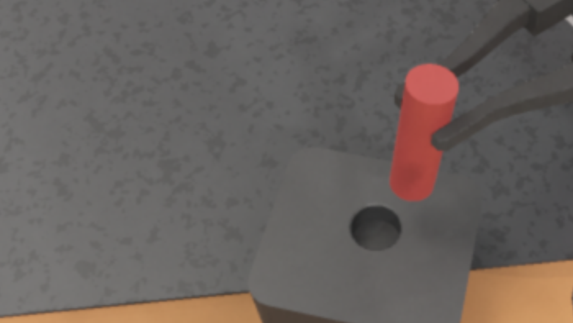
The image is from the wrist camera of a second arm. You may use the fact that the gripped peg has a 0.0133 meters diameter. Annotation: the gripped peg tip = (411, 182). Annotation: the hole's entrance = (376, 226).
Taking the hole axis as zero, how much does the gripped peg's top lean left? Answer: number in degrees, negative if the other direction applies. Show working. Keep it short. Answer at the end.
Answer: Lower end at (411, 182)
30 mm back along its center line: (425, 118)
If it were straight, that would be at (415, 123)
The difference has a component of 9.1 px right
At about 3.81 px/mm, that's 9.1 / 3.81 = 2.4 mm
Its top leans asin(2.4 / 30) = 5° that way, so its lower end points left
Final answer: -5

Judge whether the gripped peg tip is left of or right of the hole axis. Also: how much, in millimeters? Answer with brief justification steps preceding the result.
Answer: Lower end at (411, 182), hole at (376, 226)
Gap along the axis ≈ 19.3 mm
Pushed straight in, it lands at (409, 213)
Its miss has a component of 33.0 px right
Scale that way ≈ 3.16 px/mm
Offset = 33.0 / 3.16 = 10.4 mm
Final answer: Right, 10.4 mm

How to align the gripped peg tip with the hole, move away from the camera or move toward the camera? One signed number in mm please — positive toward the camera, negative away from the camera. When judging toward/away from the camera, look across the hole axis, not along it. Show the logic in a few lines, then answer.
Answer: Lower end at (411, 182), hole at (376, 226)
Gap along the axis ≈ 19.3 mm
Pushed straight in, it lands at (409, 213)
Its miss has a component of 13.6 px away from the camera
Scale that way ≈ 2.79 px/mm
Offset = 13.6 / 2.79 = 4.9 mm
Final answer: 4.9

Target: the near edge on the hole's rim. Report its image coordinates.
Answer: (375, 249)

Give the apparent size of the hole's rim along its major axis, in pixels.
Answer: 50 px

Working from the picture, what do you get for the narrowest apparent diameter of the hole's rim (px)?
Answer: 44 px

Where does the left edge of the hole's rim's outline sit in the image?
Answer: (350, 225)

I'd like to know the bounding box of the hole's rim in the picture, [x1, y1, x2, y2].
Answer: [351, 204, 401, 249]

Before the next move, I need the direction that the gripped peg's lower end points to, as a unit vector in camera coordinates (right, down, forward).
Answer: [-0.10, 0.56, 0.82]
